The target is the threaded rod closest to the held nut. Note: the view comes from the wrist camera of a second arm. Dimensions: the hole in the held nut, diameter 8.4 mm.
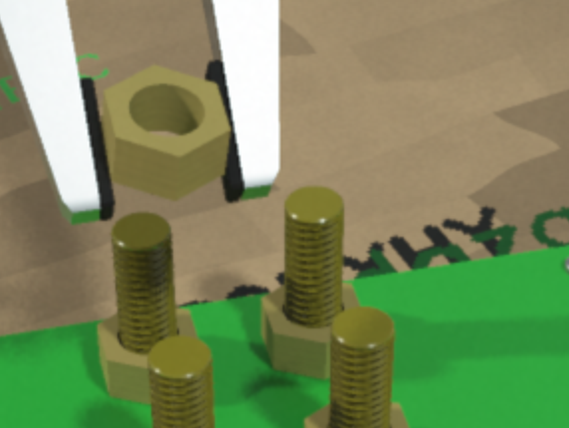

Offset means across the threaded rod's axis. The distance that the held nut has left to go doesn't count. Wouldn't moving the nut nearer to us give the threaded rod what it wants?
Yes

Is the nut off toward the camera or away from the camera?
away from the camera

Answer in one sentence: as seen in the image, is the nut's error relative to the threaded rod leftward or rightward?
Its error is leftward.

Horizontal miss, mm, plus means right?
-1 mm

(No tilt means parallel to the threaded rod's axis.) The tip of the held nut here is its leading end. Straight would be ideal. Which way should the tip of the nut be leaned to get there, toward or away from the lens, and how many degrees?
Toward the lens, 7°

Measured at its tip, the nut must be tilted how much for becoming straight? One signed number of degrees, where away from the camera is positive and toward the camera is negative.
-7°

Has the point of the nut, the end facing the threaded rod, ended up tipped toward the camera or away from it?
Away from it

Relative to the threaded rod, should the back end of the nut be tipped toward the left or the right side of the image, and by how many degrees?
Toward the left side, 7 degrees

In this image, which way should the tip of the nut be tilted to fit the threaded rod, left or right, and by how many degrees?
Right, 7 degrees
